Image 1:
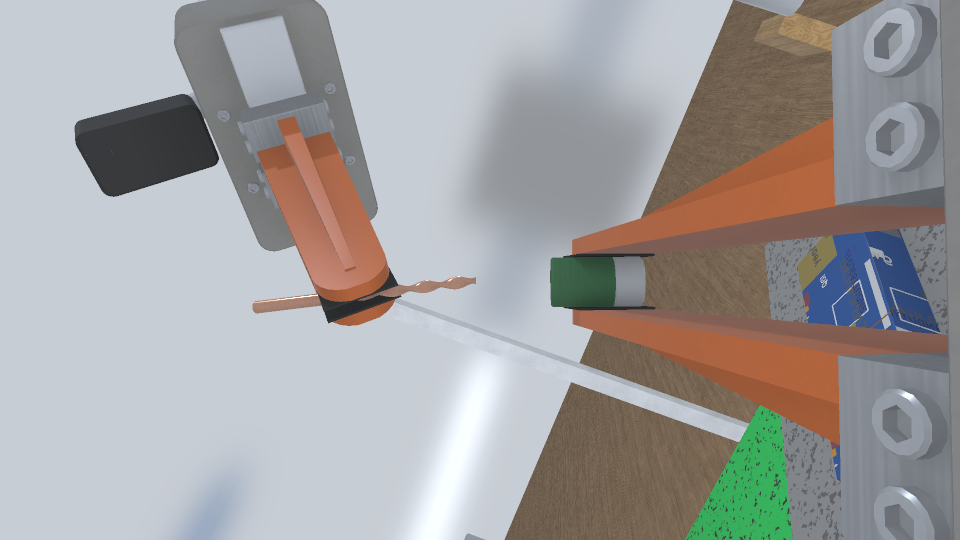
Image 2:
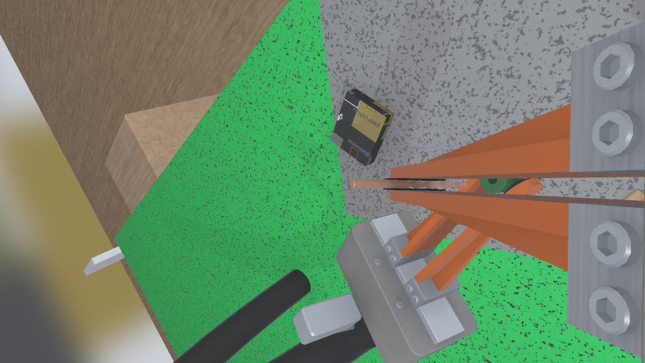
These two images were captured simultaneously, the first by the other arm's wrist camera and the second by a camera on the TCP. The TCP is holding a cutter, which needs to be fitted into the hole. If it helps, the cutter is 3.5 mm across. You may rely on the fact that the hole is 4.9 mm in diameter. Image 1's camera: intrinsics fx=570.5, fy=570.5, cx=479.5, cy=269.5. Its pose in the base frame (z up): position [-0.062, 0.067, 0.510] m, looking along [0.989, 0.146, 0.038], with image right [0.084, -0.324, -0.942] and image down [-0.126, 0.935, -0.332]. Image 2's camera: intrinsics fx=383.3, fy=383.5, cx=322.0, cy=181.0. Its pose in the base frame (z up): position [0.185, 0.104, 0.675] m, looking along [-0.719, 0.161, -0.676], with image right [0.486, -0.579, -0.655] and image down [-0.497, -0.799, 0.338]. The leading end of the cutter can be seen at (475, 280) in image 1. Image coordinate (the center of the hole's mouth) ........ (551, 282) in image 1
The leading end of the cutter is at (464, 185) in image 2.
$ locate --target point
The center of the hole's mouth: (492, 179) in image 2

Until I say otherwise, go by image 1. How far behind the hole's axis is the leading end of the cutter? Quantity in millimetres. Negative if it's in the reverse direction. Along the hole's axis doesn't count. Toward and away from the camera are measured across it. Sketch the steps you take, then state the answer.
Image 1: leading end at (475, 280), hole at (551, 282)
Image 2: leading end at (464, 185), hole at (492, 179)
Let g be the gap along the axis, d the offset away from image 1's camera, and s the offset downward in image 1
s ≈ -0.6 mm
In image 1 it looks 20.3 mm out along the axis: 1.0 g + 0.04 d = 20.3
In image 2 it looks 11.8 mm out along the axis: 0.51 g - 0.71 d + 0.49 s = 11.8
Solving: g = 20.4 mm, d = -2.4 mm
Answer: -2.4

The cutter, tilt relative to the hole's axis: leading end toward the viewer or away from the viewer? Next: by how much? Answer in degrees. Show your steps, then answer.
Leading end at (475, 280)
50 mm back along its center line: (295, 302)
If it were straight, that would be at (297, 281)
The difference has a component of 3.4 px toward the viewer
At about 1.47 px/mm, that's 3.4 / 1.47 = 2.3 mm
Its tail end leans asin(2.3 / 50) = 3° that way, so its leading end points away from the viewer
Answer: away, 3°

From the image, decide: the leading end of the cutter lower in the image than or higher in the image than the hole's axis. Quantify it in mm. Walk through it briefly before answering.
Leading end at (475, 280), hole at (551, 282)
Gap along the axis ≈ 20.4 mm
Pushed straight in, it lands at (551, 279)
Its miss has a component of 2.3 px toward the top of the picture
Scale that way ≈ 3.7 px/mm
Offset = 2.3 / 3.7 = 0.6 mm
Answer: higher, 0.6 mm

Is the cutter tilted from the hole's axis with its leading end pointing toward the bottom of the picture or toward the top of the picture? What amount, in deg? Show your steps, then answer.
Leading end at (475, 280)
50 mm back along its center line: (295, 302)
If it were straight, that would be at (297, 281)
The difference has a component of 20.5 px toward the bottom of the picture
At about 3.61 px/mm, that's 20.5 / 3.61 = 5.7 mm
Its tail end leans asin(5.7 / 50) = 7° that way, so its leading end points toward the top of the picture
Answer: up, 7°

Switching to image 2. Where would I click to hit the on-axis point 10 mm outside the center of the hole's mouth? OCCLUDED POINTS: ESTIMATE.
(480, 180)

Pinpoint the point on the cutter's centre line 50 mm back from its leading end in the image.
(376, 183)

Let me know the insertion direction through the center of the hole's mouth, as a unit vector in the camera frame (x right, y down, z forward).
[0.81, -0.04, 0.58]

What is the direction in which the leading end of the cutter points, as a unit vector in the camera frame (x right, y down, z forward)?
[0.87, 0.02, 0.49]

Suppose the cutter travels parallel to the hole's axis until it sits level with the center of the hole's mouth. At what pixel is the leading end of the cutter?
(489, 183)
